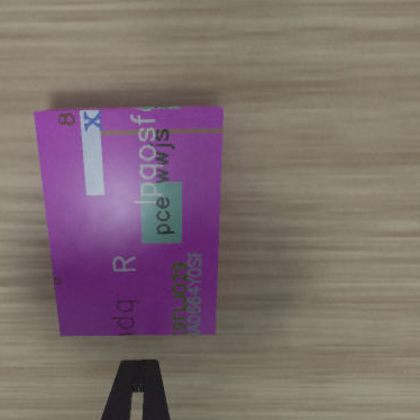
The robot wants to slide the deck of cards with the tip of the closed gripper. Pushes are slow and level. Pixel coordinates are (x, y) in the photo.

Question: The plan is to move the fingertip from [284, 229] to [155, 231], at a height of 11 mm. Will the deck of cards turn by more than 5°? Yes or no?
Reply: No
